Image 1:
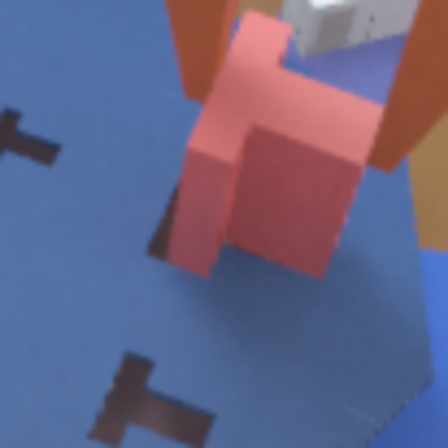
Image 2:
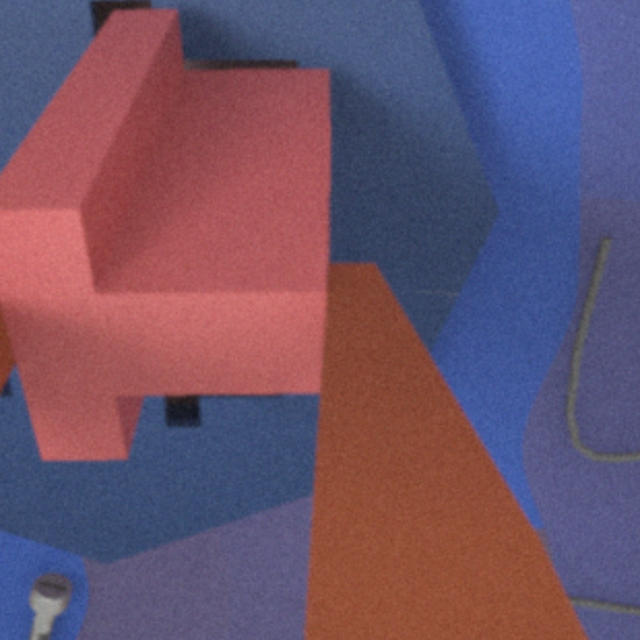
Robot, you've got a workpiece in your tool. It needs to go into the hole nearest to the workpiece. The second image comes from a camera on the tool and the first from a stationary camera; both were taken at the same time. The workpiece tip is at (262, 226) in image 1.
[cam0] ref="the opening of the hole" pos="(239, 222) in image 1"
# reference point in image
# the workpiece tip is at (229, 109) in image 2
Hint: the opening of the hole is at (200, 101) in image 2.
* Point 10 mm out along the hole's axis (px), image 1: (243, 203)
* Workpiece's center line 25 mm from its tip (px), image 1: (272, 191)
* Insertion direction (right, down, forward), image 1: [0.00, 0.57, 0.82]
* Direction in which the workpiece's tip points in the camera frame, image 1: [0.04, 0.41, 0.91]
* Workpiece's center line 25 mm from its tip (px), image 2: (215, 163)
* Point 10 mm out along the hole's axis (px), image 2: (191, 112)
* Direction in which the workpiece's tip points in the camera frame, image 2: [-0.02, -0.54, 0.84]
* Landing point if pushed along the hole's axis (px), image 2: (232, 105)
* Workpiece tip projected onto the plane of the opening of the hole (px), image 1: (261, 233)
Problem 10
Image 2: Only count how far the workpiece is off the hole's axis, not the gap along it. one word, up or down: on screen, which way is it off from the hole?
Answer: down
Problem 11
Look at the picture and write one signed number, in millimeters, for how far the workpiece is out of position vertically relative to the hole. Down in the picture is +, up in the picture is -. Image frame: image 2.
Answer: +0.7 mm
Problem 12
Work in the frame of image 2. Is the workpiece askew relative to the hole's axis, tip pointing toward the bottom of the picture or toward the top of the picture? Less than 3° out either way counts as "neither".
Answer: Up
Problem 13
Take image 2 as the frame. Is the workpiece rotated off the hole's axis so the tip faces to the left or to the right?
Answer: Left
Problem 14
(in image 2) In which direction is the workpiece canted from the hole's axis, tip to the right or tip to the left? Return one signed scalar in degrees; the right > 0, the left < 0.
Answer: -2
